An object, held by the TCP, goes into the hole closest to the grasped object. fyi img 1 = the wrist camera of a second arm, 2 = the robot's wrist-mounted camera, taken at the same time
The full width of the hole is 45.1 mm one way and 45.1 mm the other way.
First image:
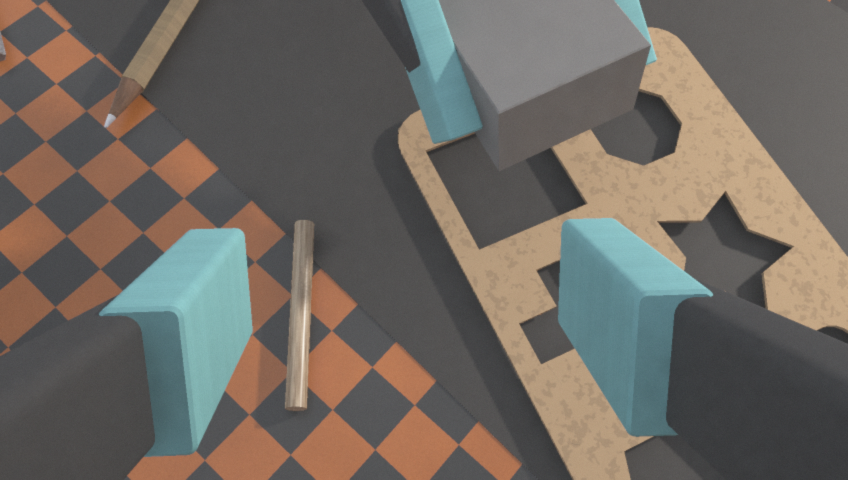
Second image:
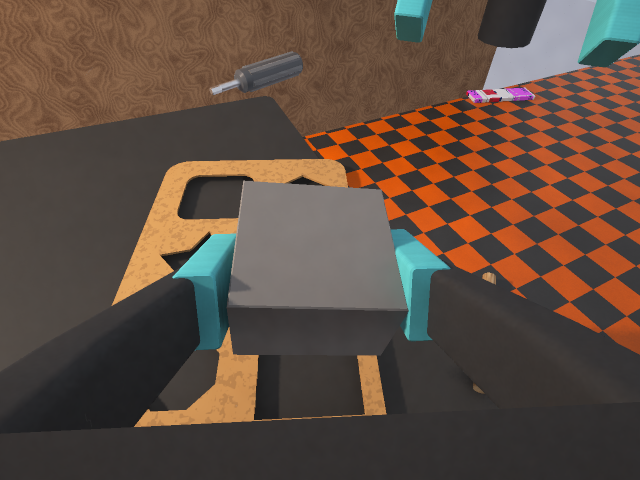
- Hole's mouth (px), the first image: (505, 176)
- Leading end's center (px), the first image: (529, 87)
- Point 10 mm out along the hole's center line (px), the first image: (509, 162)
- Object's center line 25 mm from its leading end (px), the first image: (532, 29)
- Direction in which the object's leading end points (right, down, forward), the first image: [0.10, 0.43, 0.90]
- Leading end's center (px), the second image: (306, 292)
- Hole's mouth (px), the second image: (308, 363)
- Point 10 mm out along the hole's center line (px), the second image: (308, 353)
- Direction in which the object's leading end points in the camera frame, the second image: [-0.13, 0.64, 0.76]
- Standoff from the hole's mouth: 54.6 mm
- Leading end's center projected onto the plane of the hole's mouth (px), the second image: (308, 364)
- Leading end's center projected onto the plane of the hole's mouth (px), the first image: (505, 176)
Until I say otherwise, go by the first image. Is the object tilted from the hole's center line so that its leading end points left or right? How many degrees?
Right, 8°
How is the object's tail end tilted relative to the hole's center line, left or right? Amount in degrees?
Left, 8°
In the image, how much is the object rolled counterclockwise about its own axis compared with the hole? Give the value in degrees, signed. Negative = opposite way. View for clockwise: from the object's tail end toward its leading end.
0
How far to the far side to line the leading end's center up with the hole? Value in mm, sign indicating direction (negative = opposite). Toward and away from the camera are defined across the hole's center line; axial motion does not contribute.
-0.1
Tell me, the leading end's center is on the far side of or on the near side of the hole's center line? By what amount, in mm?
Far side, 0.1 mm
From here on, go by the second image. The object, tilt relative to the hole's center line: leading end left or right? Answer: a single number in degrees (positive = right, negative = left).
-6
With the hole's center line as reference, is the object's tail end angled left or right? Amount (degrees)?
Right, 6°
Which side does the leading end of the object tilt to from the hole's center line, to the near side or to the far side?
Far side
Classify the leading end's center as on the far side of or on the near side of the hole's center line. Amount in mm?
Near side, 0.1 mm
